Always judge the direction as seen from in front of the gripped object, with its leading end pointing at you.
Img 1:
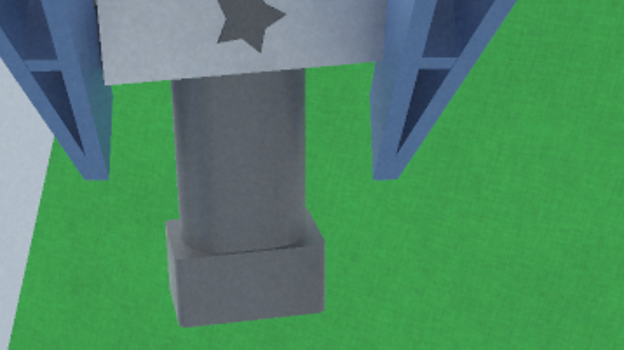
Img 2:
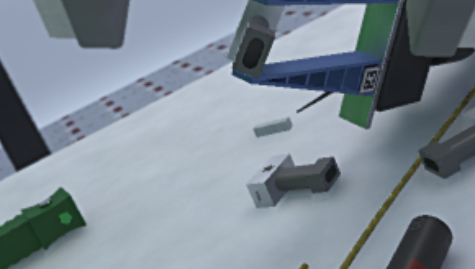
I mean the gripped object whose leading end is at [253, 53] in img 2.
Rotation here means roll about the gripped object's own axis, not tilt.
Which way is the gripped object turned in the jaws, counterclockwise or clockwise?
clockwise

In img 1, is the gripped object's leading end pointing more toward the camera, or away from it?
away

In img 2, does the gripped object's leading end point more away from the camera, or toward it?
toward

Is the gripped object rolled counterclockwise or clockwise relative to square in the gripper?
clockwise
